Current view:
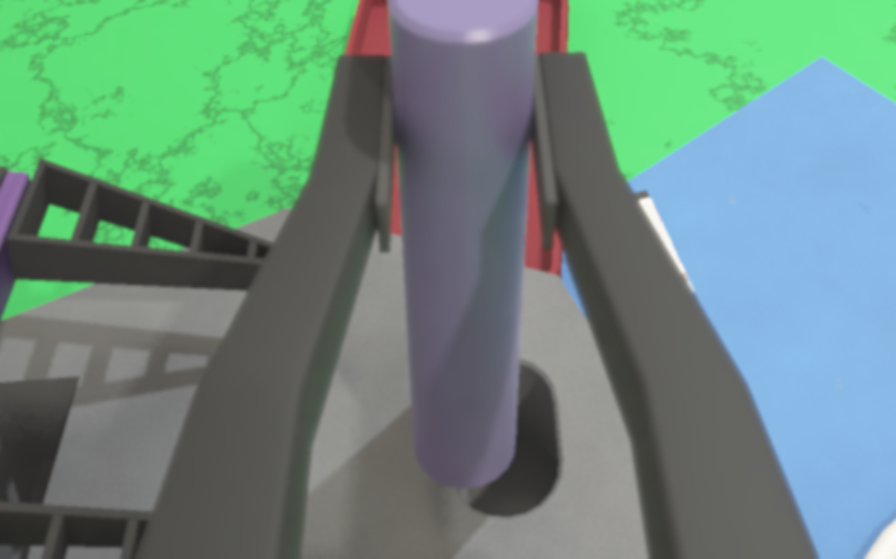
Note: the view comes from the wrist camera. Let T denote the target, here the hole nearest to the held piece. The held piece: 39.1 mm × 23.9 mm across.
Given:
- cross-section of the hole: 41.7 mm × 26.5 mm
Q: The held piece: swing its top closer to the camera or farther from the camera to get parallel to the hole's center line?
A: Closer
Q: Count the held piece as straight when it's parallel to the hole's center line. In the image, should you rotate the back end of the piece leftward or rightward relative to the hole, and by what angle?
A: Leftward, 7°
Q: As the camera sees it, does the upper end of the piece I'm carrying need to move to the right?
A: No
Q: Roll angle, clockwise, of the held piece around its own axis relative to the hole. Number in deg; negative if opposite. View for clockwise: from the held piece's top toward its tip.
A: 0
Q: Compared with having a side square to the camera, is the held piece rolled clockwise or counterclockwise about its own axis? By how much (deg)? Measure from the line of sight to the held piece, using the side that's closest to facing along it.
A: Counterclockwise, 1°
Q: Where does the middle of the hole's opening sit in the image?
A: [503, 432]
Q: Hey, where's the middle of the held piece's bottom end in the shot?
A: [463, 416]
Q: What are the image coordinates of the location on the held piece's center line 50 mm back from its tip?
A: [463, 278]
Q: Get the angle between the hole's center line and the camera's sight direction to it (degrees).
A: 28°
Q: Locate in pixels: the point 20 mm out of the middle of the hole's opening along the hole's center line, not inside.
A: [496, 391]
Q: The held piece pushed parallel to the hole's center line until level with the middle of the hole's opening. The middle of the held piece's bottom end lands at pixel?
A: [469, 439]
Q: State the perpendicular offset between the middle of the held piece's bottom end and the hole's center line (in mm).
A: 8.7 mm
